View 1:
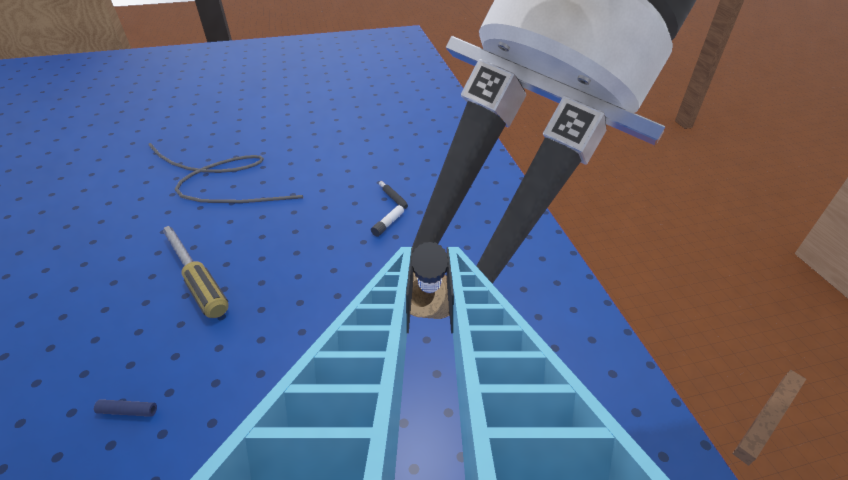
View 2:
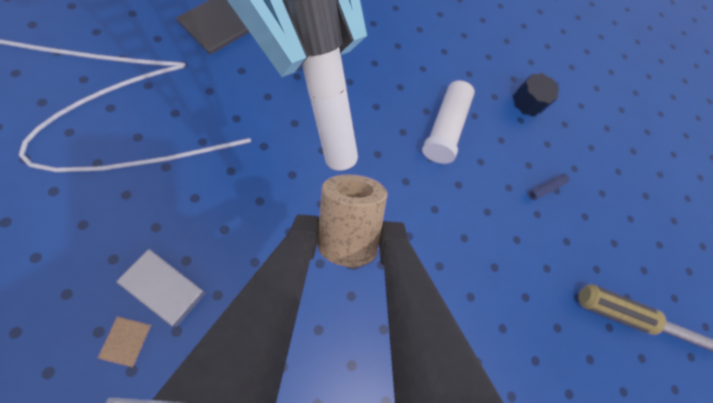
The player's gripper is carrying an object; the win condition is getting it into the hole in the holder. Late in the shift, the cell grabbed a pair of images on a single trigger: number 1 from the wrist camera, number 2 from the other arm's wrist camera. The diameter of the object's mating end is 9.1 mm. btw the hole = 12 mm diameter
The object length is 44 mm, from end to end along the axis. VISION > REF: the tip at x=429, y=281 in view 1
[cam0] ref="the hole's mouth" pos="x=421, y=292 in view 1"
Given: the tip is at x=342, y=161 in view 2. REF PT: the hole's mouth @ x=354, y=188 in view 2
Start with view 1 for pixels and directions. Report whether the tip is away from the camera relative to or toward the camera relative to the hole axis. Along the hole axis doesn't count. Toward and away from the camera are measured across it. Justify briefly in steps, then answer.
View 1: tip at x=429, y=281, hole at x=421, y=292
View 2: tip at x=342, y=161, hole at x=354, y=188
Let g be the gap along the axis, d the offset away from view 1's camera, and s the offset downward in view 1
s ≈ -5.2 mm
In view 1 it looks -2.2 mm out along the axis: 0.35 g + 0.94 d + 0.03 s = -2.2
In view 2 it looks 7.2 mm out along the axis: 0.89 g + 0.14 d + 0.43 s = 7.2
Solving: g = 11.6 mm, d = -6.5 mm
Answer: Toward
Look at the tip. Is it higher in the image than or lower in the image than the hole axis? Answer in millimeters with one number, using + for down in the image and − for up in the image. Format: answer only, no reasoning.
-5.2
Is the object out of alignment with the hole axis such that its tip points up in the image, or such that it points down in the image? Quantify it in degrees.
Down, 8°
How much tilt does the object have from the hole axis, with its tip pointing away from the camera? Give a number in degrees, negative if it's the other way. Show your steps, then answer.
Tip at x=429, y=281
30 mm back along its center line: x=429, y=268
If it were straight, that would be at x=401, y=272
The difference has a component of 24.8 px toward the camera
At about 2.78 px/mm, that's 24.8 / 2.78 = 8.9 mm
Its rear end leans asin(8.9 / 30) = 17° that way, so its tip points away from the camera
Answer: 17
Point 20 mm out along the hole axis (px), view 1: x=403, y=288
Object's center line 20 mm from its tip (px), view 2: x=328, y=96
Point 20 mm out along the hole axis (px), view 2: x=362, y=127
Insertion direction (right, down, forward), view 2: [-0.11, 0.87, 0.48]
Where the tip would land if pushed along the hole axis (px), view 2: x=338, y=197
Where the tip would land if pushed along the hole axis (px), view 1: x=438, y=284
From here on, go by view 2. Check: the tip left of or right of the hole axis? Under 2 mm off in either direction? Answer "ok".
Left
